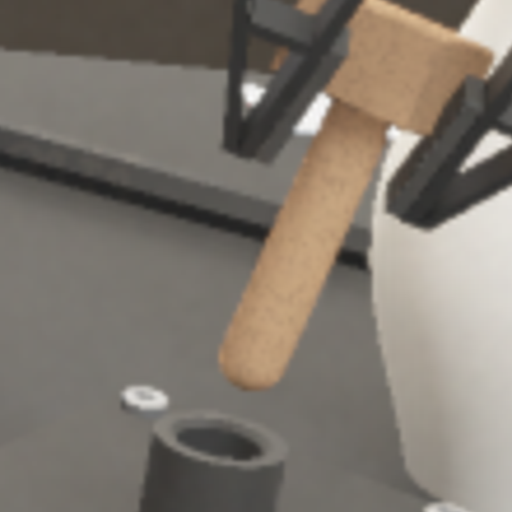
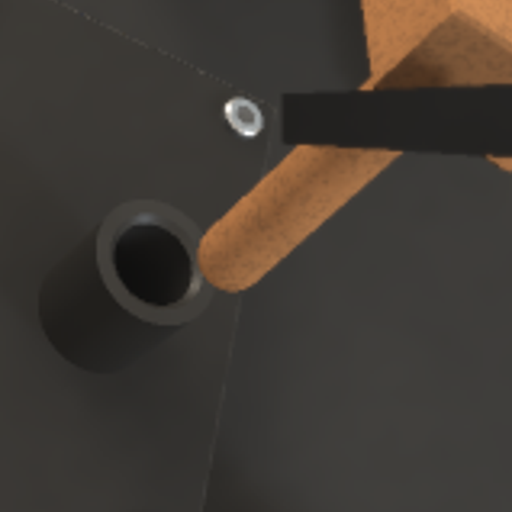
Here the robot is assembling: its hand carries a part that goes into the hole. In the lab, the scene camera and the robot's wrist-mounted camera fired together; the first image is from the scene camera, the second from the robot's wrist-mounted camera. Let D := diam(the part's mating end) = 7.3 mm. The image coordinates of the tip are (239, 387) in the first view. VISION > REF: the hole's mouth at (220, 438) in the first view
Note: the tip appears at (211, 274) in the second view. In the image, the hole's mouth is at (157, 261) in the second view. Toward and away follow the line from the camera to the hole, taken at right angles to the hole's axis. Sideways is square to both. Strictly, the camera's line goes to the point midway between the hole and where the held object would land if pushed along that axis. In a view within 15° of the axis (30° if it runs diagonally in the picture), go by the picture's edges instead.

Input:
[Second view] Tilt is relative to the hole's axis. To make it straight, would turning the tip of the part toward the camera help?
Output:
No

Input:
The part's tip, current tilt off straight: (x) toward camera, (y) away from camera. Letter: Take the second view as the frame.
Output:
x
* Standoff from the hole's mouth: 8 mm
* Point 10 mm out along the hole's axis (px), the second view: (200, 225)

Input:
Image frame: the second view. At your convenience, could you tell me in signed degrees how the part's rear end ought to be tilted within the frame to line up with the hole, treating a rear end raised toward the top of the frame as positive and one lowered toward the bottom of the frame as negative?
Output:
-3°
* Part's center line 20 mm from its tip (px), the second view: (333, 163)
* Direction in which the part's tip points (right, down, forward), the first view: [-0.37, 0.92, 0.14]
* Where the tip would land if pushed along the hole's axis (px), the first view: (227, 457)
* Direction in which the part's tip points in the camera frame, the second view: [-0.59, 0.63, 0.50]
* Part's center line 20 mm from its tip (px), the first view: (312, 223)
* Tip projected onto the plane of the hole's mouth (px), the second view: (174, 303)

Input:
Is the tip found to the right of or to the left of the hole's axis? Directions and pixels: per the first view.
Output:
Right

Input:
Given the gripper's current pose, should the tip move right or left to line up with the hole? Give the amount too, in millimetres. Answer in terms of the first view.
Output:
1 mm left
